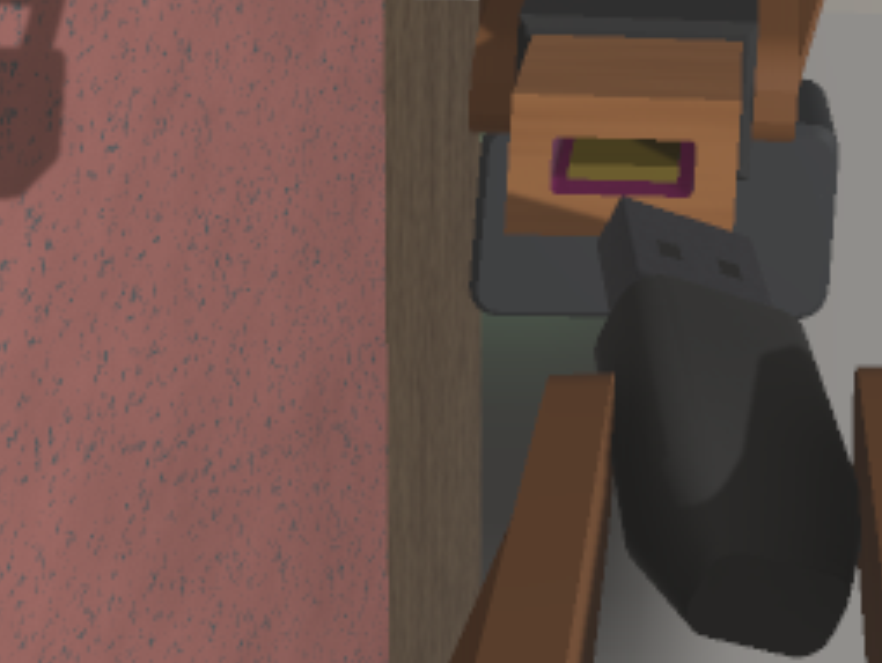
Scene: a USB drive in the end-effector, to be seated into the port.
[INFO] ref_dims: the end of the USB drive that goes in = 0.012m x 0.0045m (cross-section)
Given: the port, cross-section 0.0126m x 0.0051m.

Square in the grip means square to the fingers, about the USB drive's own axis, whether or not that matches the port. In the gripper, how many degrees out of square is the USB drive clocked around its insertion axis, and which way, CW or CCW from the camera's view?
27° CW

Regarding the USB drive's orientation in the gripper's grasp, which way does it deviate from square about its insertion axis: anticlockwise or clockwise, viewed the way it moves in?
Clockwise

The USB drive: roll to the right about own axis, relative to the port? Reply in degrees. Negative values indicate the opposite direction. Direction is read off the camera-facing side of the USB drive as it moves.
24

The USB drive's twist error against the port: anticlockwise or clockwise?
The twist error is clockwise.

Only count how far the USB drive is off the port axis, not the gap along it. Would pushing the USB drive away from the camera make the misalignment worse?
No

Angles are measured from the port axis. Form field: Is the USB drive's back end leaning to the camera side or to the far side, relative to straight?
The back end leans 5° to the far side.

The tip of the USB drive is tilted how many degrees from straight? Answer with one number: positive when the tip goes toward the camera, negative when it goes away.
+5°

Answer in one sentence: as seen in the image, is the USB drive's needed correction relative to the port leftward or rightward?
Its needed correction is leftward.
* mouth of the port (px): (623, 167)
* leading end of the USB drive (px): (674, 240)
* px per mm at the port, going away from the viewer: 11.3

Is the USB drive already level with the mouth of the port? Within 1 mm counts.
no
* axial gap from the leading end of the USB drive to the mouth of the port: 12.8 mm
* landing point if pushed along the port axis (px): (681, 163)
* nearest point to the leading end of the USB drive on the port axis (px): (610, 244)
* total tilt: 14°
